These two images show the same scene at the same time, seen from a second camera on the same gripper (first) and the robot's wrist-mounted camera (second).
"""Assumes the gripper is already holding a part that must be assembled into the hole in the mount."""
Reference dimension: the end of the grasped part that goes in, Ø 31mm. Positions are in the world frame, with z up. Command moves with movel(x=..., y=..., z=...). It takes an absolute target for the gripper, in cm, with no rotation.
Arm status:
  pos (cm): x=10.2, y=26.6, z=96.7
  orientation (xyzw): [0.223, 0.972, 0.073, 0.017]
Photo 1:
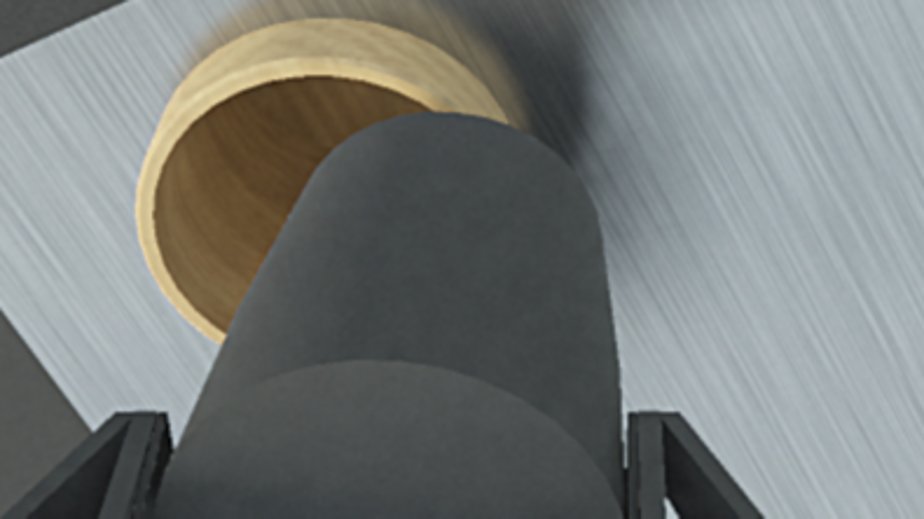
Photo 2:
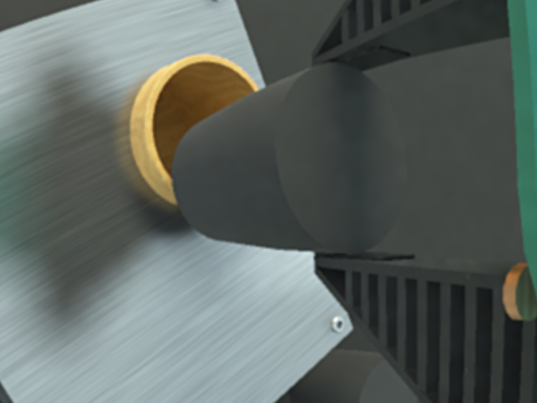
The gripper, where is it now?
x=10.2, y=26.6, z=96.7
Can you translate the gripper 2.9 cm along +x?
movel(x=13.1, y=26.6, z=96.7)
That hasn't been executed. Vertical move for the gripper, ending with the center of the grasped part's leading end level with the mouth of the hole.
movel(x=10.2, y=26.6, z=96.3)
